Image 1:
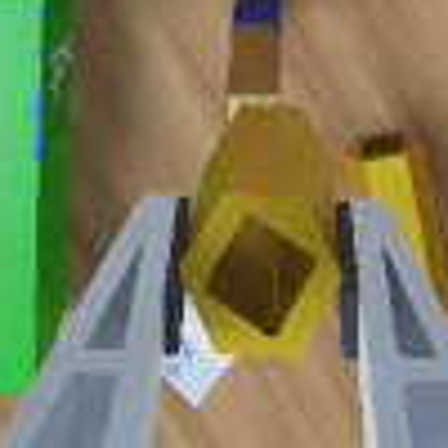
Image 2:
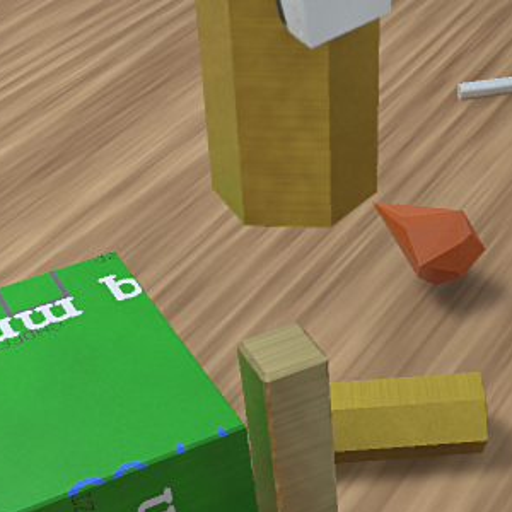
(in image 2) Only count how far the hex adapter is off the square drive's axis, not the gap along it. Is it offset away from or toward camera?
Toward
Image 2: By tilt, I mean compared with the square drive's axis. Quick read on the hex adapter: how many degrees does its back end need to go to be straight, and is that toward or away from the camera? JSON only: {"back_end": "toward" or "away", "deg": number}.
{"back_end": "toward", "deg": 2.4}
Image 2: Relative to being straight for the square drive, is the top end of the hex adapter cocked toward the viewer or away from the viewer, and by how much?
Away from the viewer, 2.4°
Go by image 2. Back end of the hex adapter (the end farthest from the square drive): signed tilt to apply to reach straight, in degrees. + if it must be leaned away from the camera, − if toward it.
-2.4°
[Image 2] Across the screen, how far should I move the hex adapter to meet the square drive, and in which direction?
3.3 mm to the left
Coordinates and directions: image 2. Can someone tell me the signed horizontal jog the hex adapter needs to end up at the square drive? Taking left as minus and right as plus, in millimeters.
-3.3 mm
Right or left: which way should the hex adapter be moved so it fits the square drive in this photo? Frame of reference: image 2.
left
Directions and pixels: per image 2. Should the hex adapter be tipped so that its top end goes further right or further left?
left
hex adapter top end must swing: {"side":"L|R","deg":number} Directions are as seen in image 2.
{"side":"L","deg":2.2}
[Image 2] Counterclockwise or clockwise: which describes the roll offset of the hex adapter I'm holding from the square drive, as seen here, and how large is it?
Clockwise, 30.7°.
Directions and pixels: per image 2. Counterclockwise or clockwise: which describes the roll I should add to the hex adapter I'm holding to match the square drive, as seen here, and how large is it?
Counterclockwise, 30.7°.
